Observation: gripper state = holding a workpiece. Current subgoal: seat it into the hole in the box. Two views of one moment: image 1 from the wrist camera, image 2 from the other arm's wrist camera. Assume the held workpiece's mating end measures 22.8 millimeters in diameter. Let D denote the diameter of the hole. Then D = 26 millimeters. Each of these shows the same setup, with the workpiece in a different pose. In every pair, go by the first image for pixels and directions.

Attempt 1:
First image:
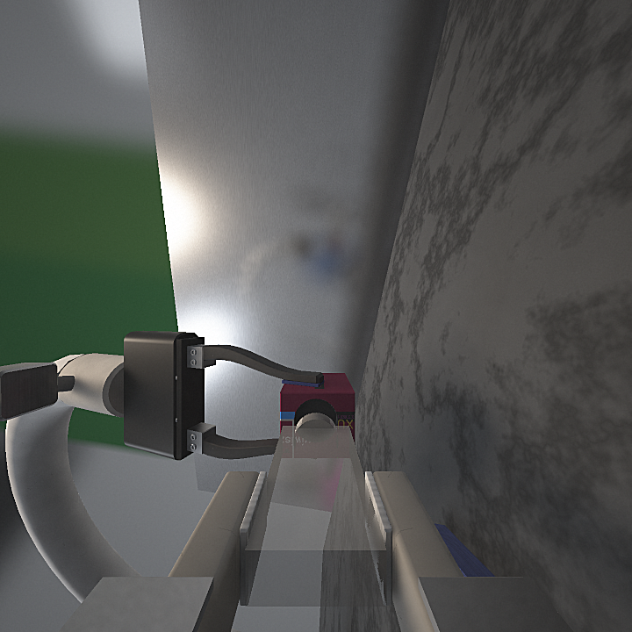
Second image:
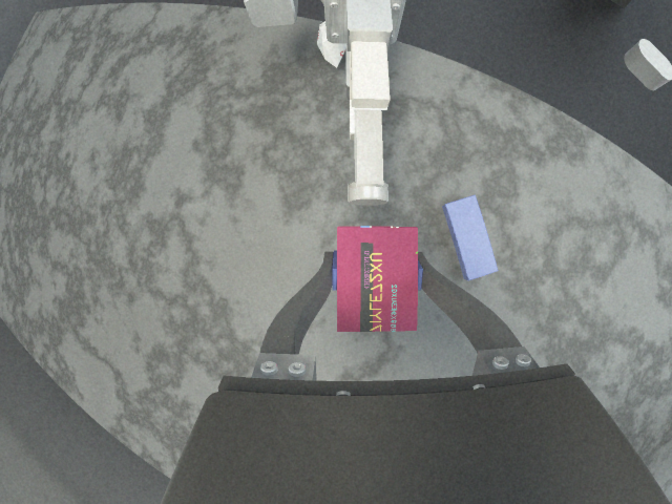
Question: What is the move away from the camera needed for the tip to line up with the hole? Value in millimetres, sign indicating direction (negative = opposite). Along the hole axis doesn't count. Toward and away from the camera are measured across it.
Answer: 0.0
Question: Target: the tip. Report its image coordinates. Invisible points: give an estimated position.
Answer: (316, 432)
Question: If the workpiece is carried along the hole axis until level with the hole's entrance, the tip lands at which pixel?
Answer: (316, 420)

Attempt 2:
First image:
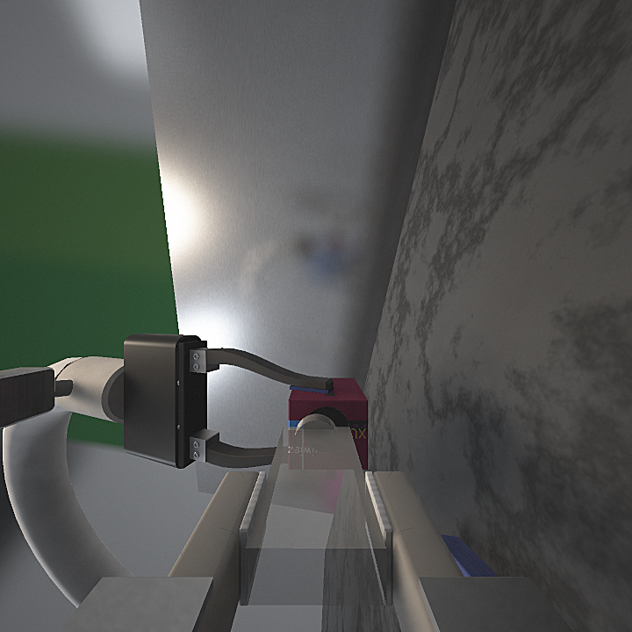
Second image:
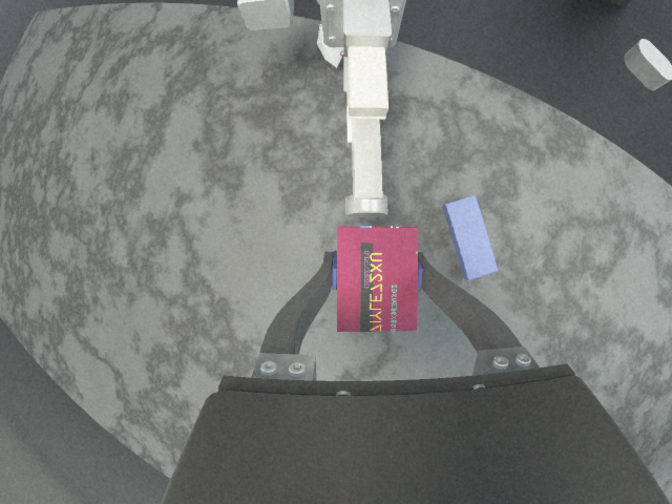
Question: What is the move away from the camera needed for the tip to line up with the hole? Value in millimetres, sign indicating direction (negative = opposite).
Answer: +1.5
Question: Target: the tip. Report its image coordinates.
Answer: (316, 434)
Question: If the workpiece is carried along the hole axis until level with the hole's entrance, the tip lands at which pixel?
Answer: (316, 427)

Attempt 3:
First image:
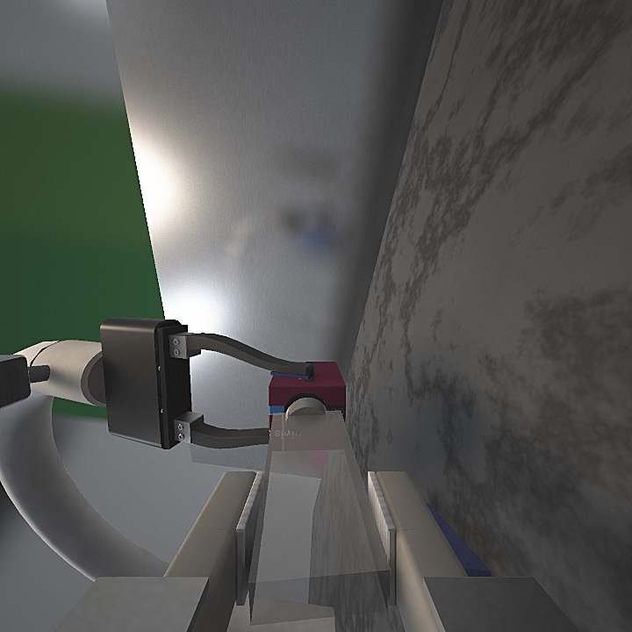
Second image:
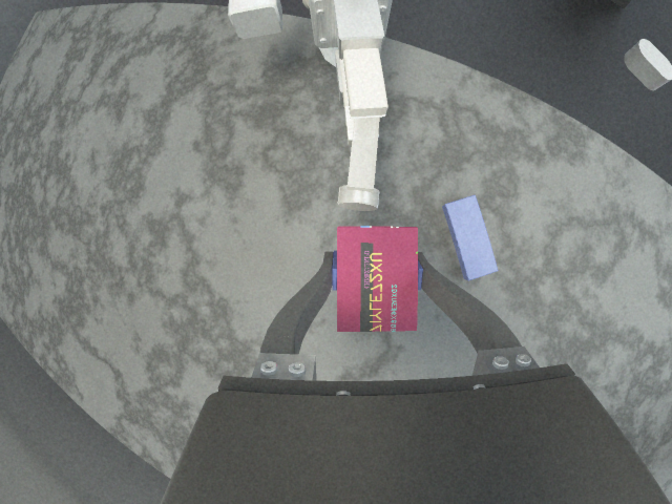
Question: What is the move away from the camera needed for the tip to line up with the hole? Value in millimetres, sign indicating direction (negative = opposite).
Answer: +5.8
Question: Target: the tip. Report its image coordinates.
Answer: (306, 415)
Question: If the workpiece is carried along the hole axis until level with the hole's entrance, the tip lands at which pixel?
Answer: (306, 404)

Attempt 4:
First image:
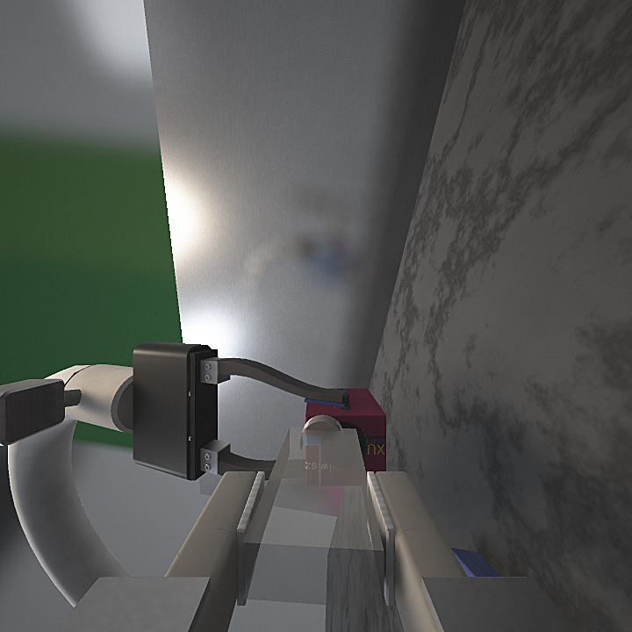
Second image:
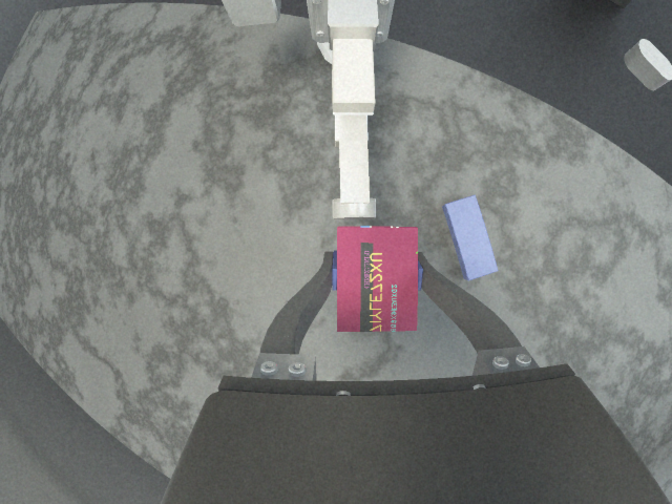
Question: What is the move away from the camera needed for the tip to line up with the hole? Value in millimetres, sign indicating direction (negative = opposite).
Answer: +9.8
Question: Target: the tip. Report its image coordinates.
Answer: (323, 435)
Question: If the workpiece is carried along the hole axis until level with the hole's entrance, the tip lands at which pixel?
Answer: (322, 430)

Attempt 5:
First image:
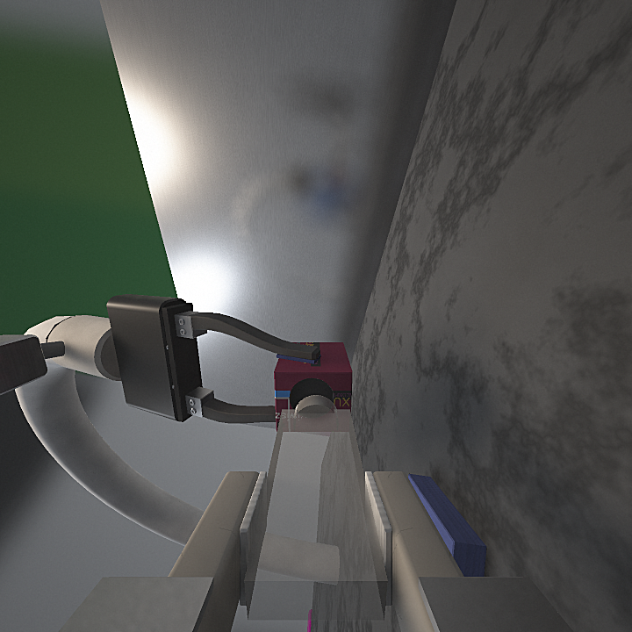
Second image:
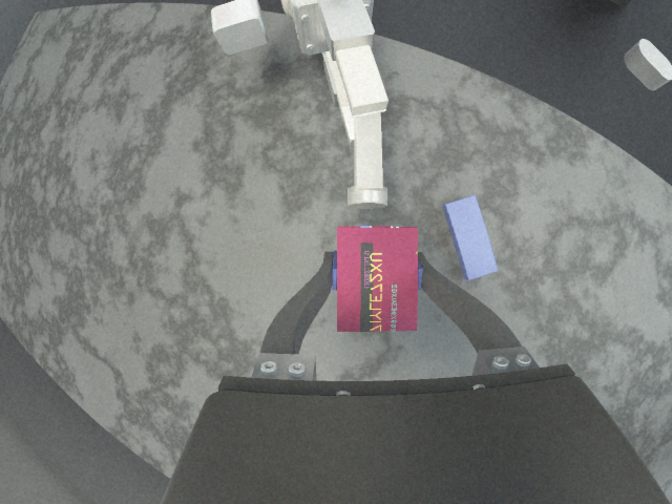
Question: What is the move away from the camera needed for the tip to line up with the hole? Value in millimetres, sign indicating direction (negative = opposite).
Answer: +0.1
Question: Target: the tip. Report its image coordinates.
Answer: (315, 413)
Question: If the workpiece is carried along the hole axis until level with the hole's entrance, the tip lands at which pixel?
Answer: (315, 398)

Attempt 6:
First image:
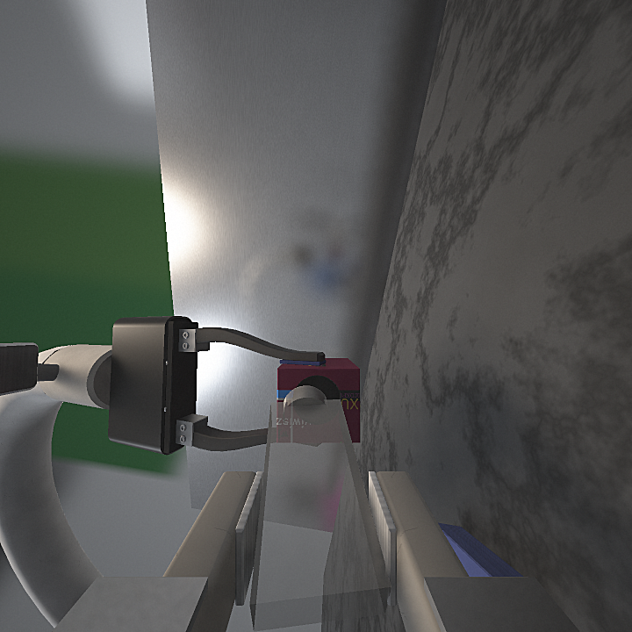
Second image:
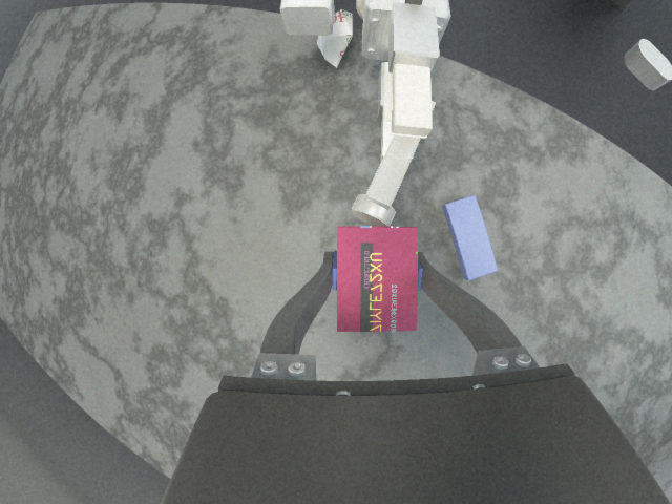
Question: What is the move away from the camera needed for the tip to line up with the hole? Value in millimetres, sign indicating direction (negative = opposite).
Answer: -0.5
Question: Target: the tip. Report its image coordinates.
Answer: (305, 402)
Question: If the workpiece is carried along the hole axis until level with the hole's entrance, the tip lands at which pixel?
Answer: (305, 400)
